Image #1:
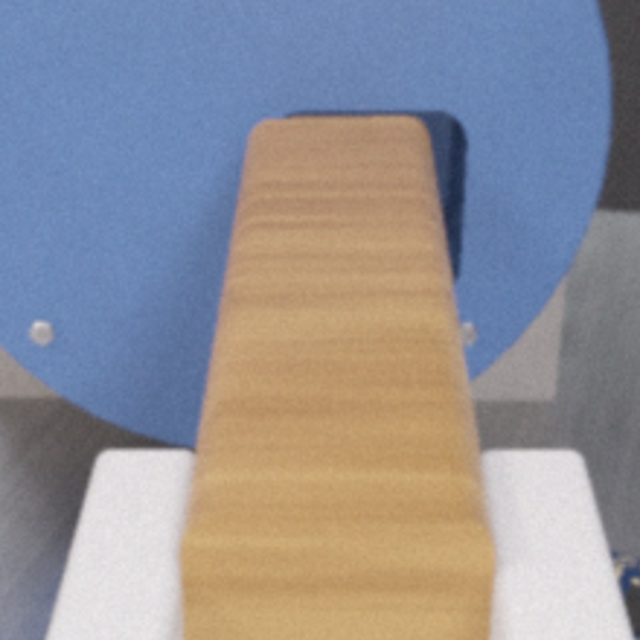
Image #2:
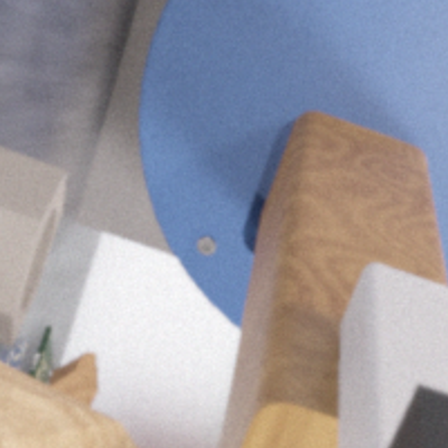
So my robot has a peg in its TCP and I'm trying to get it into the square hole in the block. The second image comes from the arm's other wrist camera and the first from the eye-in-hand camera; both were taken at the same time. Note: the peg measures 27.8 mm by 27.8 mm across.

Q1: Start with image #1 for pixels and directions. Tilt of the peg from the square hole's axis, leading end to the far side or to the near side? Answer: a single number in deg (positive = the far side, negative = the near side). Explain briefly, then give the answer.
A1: If it were straight, the peg would be seen about 19° from end-on
It's seen about 19° from end-on
Its tail end leans 19 - 19 = 0°
Final answer: 0
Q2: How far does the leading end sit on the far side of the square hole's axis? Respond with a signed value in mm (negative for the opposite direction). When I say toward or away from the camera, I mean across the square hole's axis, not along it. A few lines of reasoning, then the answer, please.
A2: Image #1: leading end at (337, 205), square hole at (365, 208)
Image #2: leading end at (342, 192), square hole at (330, 207)
Let g be the gap along the axis, d the offset away from image #1's camera, and s the offset to the right in image #1
s ≈ -4.3 mm
In image #1 it looks -0.6 mm out along the axis: 0.33 g + 0.94 d + 0.02 s = -0.6
In image #2 it looks -3.1 mm out along the axis: 0.34 g - 0.27 d + 0.9 s = -3.1
Solving: g = 1.4 mm, d = -1.0 mm
Final answer: -1.0
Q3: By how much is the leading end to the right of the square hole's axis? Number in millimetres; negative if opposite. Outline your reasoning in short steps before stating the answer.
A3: Leading end at (337, 205), square hole at (365, 208)
Gap along the axis ≈ 1.6 mm
Pushed straight in, it lands at (337, 202)
Its miss has a component of 27.5 px left
Scale that way ≈ 6.36 px/mm
Offset = 27.5 / 6.36 = 4.3 mm
Final answer: -4.3
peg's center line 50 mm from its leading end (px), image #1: (337, 336)
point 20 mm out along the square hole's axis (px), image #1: (367, 254)
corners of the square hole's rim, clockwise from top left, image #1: (266, 111), (470, 109), (459, 299), (268, 299)
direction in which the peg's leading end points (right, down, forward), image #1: [0.08, -0.52, 0.85]
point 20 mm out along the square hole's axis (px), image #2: (328, 243)
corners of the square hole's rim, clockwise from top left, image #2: (285, 111), (430, 164), (371, 297), (235, 248)
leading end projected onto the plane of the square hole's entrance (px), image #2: (342, 190)
